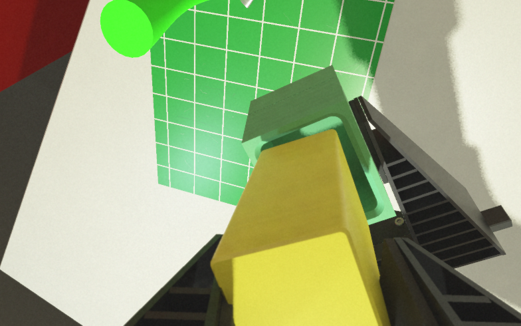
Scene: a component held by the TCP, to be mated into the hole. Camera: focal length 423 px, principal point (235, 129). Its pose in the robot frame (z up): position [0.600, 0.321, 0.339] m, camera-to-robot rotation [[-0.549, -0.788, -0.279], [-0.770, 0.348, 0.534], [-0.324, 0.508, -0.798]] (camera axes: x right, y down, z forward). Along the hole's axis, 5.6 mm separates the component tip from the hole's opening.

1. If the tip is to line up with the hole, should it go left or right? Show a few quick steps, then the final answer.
Tip at (314, 189), hole at (320, 180)
Gap along the axis ≈ 5.6 mm
Pushed straight in, it lands at (313, 180)
Its miss has a component of 6.9 px left
Scale that way ≈ 3.11 px/mm
Offset = 6.9 / 3.11 = 2.2 mm
Final answer: right
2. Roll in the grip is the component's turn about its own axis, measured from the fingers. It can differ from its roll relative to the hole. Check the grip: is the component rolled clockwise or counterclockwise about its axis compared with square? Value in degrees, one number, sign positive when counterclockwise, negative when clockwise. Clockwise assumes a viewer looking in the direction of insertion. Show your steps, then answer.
Across its tip, its midline runs from (279, 198) to (350, 179)
Square in the fingers, that would run from (277, 186) to (352, 191)
So it's rolled about 21° counterclockwise
Final answer: 21
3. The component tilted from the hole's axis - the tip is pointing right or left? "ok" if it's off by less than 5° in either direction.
ok
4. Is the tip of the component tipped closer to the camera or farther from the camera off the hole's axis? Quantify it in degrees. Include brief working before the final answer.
Tip at (314, 189)
50 mm back along its center line: (309, 283)
If it were straight, that would be at (329, 316)
The difference has a component of 31.2 px closer to the camera
At about 3.74 px/mm, that's 31.2 / 3.74 = 8.3 mm
Its back end leans asin(8.3 / 50) = 10° that way, so its tip points farther from the camera
Final answer: farther, 10°
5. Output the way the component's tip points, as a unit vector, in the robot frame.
[-0.18, 0.27, -0.95]
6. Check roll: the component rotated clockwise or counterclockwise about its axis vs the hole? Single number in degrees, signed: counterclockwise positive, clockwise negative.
-5
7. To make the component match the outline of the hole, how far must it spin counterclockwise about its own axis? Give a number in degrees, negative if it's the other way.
5
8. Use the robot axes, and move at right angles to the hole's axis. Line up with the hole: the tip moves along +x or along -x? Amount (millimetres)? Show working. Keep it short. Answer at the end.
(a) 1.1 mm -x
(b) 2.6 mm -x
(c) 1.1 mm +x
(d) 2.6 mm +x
Move right ≈ 2.2 mm, along [-0.39, -0.89, -0.25]
Move farther from the camera ≈ 0.3 mm, along [-0.92, 0.37, 0.10]
x: 2.2 × -0.39 + 0.3 × -0.92 = -1.1 mm
Final answer: a
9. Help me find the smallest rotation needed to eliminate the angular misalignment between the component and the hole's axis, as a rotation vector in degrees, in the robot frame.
[-1, -10, -3]
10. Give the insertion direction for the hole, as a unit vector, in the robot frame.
[0.00, 0.27, -0.96]
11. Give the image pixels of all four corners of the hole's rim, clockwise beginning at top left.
(256, 148), (338, 115), (381, 210), (303, 236)
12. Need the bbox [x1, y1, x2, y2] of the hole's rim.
[256, 115, 381, 236]
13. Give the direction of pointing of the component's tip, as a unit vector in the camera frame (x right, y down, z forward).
[0.19, -0.25, 0.95]
